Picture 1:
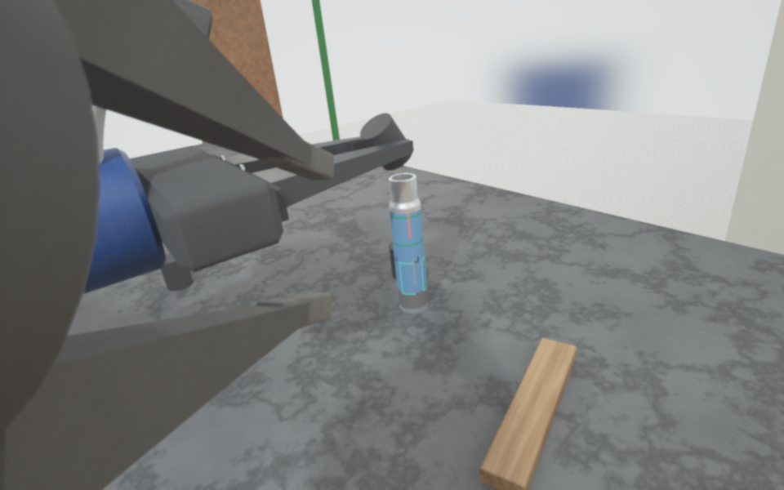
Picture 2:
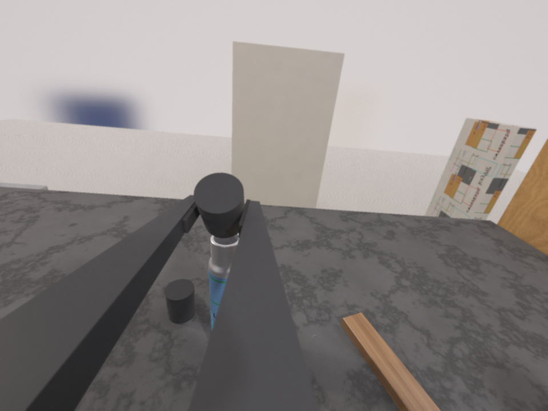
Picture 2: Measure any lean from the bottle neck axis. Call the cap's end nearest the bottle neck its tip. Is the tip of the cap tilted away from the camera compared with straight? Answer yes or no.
yes

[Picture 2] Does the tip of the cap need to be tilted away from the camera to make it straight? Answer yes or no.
no

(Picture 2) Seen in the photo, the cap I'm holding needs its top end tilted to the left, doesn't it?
No

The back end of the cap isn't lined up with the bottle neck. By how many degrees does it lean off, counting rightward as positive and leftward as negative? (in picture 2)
-5.5°

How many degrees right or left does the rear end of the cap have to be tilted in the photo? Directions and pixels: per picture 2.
5.5° right.

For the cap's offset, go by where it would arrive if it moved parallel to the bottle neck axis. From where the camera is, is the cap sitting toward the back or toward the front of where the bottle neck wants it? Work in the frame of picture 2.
front

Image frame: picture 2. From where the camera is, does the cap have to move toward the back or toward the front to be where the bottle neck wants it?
back

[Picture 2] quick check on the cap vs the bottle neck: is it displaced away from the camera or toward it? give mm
toward the camera, 2.2 mm
